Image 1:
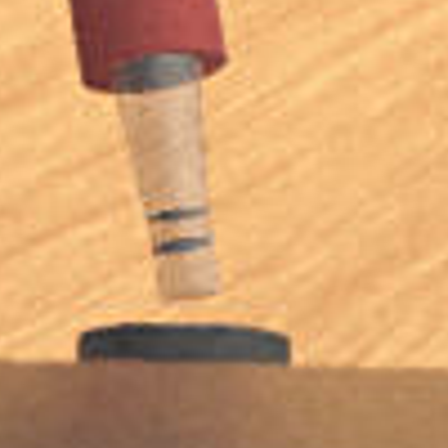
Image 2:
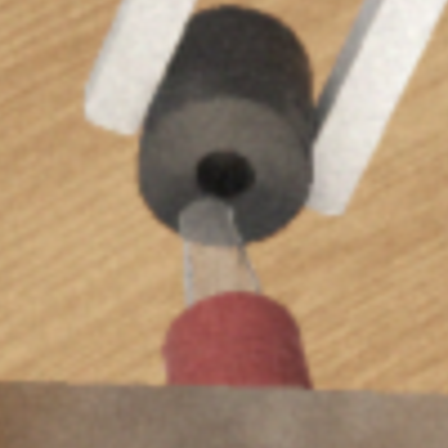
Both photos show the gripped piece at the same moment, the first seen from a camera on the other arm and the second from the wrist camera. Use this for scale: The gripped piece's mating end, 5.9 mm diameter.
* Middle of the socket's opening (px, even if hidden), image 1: (184, 336)
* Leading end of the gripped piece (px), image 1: (190, 296)
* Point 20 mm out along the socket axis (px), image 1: (188, 125)
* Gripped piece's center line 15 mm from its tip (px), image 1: (166, 143)
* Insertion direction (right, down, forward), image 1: [-0.02, 1.00, -0.06]
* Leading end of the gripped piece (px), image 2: (205, 218)
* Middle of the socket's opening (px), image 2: (224, 175)
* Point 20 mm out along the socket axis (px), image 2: (217, 274)
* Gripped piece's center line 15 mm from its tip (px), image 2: (222, 302)
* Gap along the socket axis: 4.3 mm
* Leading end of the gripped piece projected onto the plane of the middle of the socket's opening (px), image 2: (207, 198)
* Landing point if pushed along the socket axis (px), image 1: (190, 341)

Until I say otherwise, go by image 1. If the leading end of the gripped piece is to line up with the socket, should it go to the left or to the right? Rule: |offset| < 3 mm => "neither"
neither

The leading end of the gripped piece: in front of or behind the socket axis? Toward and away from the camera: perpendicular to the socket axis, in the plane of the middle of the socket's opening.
Behind

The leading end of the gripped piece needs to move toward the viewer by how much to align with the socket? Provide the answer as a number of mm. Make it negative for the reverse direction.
3.5

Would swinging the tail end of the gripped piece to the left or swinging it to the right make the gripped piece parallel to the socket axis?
Right

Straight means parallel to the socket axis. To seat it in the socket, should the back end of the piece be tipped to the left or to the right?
right

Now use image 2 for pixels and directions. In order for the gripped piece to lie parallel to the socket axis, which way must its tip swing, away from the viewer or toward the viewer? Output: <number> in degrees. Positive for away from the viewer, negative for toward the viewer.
4

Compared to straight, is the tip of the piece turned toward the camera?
Yes

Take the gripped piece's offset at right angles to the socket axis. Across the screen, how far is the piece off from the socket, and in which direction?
1.7 mm to the left
